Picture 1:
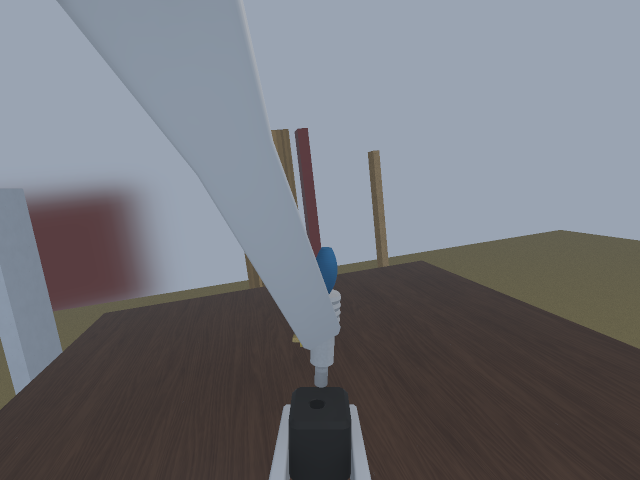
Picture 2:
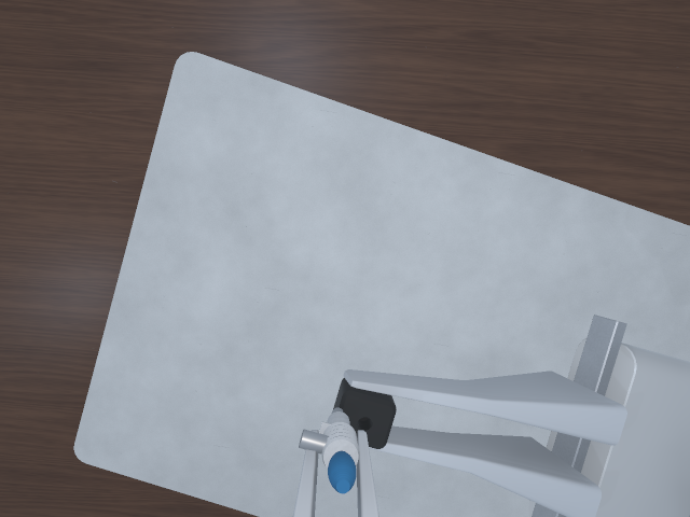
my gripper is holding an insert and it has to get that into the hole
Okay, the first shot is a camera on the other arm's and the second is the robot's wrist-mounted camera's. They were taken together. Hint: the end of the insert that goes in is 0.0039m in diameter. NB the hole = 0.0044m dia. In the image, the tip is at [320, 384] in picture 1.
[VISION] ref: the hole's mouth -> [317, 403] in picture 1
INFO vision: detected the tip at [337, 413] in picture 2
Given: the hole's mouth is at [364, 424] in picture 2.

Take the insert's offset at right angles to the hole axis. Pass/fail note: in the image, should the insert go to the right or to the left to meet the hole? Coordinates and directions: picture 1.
To the left
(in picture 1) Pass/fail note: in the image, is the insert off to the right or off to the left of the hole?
Off to the right
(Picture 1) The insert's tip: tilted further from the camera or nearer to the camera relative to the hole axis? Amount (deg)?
further, 1°
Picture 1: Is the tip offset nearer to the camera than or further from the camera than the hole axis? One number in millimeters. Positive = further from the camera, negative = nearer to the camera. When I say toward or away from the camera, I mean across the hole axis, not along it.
9
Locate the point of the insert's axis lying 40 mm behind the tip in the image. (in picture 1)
[326, 252]
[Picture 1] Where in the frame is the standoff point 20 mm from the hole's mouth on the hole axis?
[316, 334]
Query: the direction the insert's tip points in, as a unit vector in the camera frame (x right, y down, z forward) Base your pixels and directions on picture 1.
[-0.04, 0.98, 0.18]
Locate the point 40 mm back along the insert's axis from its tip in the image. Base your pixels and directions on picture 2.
[342, 483]
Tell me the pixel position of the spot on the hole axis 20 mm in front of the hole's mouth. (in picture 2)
[370, 457]
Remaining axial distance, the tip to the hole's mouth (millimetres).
0 mm
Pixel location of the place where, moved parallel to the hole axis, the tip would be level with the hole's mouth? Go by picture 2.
[337, 413]
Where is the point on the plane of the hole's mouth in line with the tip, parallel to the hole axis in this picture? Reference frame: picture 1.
[320, 384]
